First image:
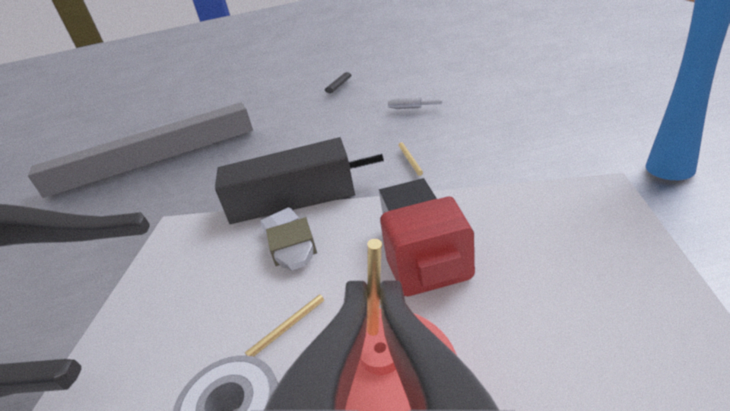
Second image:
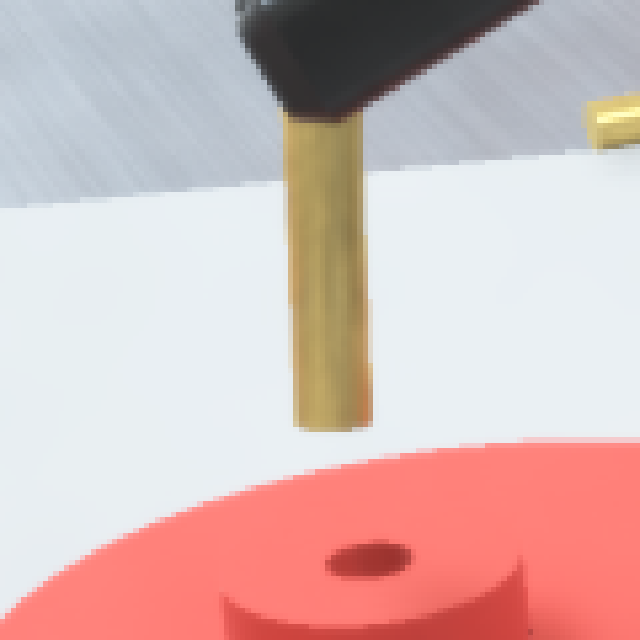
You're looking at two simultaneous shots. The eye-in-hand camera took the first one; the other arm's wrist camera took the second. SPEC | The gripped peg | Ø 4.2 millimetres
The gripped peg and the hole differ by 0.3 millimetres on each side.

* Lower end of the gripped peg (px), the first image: (372, 330)
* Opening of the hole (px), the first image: (380, 347)
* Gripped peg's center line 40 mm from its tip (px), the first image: (374, 253)
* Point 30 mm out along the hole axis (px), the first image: (367, 291)
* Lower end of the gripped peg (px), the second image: (334, 423)
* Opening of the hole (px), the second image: (369, 560)
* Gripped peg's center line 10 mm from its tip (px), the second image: (326, 235)
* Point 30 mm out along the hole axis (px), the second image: (307, 24)
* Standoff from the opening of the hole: 9 mm
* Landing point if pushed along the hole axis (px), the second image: (352, 573)
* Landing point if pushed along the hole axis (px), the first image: (376, 345)
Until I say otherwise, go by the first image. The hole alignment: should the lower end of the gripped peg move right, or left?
Right
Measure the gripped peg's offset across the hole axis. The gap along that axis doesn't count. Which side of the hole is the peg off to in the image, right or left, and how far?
Left, 1 mm
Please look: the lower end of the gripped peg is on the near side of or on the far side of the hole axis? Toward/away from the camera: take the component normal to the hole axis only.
Far side
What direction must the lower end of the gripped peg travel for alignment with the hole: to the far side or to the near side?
Near side
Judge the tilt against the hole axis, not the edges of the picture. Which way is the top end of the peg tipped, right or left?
It's tipped right.
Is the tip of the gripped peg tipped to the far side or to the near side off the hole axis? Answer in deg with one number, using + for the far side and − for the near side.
+6
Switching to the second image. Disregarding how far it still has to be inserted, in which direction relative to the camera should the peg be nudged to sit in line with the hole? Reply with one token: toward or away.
away
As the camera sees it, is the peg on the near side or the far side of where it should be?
the near side
